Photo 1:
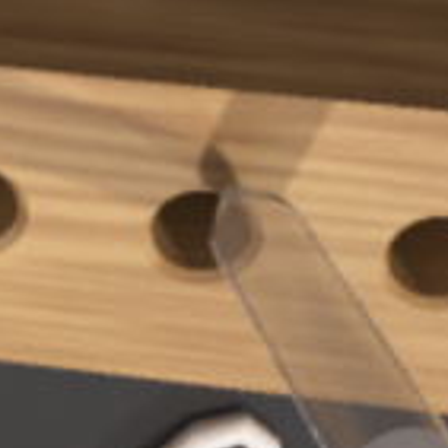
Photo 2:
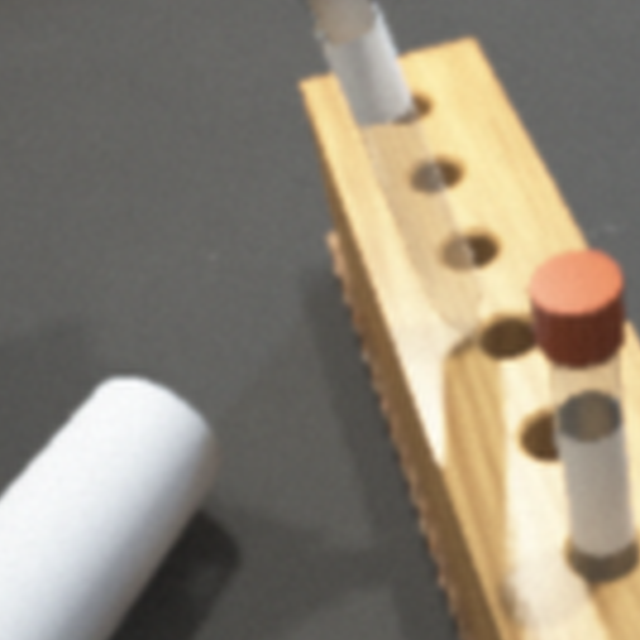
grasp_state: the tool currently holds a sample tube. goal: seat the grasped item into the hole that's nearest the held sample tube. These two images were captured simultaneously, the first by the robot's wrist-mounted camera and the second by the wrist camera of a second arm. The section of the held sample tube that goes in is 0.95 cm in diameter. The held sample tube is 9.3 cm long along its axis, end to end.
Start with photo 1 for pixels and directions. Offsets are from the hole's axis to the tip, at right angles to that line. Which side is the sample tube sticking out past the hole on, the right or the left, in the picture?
right
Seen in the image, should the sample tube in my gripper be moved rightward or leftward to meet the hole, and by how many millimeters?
Leftward, 4 mm
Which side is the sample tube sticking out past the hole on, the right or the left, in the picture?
right
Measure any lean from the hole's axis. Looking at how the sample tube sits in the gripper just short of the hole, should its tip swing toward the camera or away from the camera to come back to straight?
Its tip should swing 6° toward the camera.
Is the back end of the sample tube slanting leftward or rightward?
It slants rightward.
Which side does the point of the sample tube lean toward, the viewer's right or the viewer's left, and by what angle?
The viewer's left, 9°
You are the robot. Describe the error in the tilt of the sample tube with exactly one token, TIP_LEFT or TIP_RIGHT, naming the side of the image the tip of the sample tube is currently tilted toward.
TIP_LEFT
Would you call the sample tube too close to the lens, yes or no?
Yes
